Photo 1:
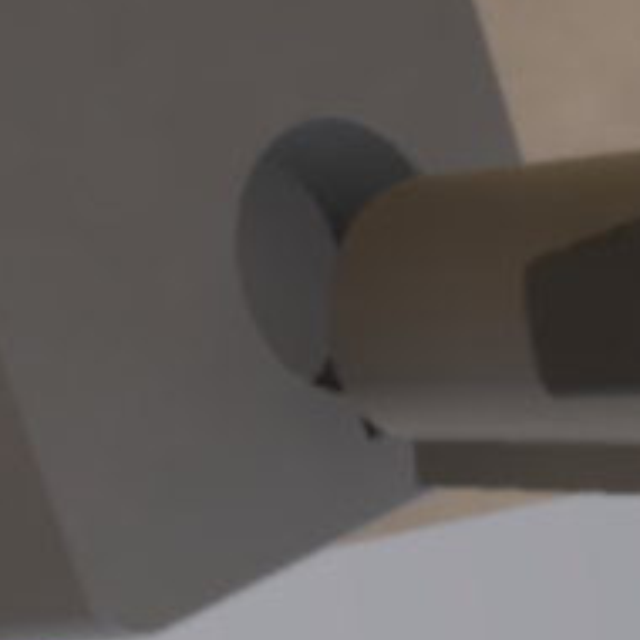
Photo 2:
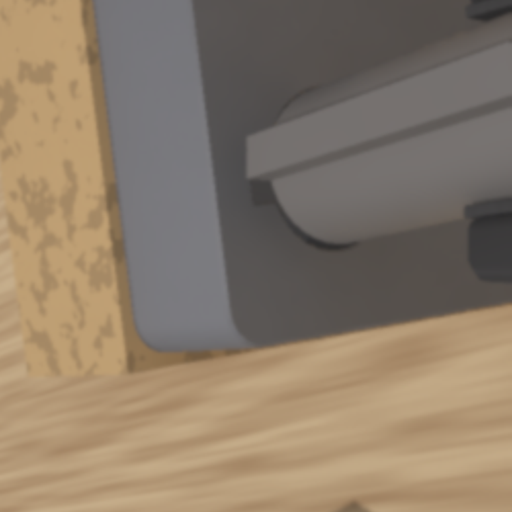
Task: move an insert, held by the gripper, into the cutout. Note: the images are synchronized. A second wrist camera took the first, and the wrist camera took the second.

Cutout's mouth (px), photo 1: (345, 254)
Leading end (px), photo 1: (416, 310)
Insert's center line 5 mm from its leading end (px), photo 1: (474, 307)
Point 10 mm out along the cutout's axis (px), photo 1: (460, 223)
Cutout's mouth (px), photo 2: (331, 168)
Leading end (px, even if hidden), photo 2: (329, 167)
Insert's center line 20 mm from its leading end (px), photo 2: (469, 125)
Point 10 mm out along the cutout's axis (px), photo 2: (403, 154)
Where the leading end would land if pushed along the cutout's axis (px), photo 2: (300, 172)
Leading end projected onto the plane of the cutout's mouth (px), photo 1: (368, 321)

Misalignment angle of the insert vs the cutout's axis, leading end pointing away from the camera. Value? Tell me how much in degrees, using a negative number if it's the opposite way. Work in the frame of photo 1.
2.3

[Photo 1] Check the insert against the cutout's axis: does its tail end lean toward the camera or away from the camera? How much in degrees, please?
Toward, 2.3°

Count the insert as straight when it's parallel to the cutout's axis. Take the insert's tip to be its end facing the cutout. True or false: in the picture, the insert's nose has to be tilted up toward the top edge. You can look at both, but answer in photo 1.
False

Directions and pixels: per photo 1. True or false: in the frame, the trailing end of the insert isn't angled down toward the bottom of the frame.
False

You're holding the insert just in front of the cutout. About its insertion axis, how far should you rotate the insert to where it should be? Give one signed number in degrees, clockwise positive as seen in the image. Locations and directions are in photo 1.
-9.8°

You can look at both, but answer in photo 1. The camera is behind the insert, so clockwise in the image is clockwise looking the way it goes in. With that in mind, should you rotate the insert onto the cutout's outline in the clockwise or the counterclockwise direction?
Rotate it in the counterclockwise direction.

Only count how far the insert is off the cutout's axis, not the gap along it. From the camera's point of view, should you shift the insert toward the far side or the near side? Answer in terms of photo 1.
The near side

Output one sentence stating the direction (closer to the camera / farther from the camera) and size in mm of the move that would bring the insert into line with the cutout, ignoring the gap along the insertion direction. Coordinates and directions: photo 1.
Move it 0.8 mm closer to the camera.

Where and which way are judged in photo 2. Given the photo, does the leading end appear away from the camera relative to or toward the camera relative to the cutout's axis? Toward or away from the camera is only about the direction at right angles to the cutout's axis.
Toward

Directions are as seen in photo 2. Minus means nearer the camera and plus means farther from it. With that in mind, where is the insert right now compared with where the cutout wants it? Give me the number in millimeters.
-4.7 mm
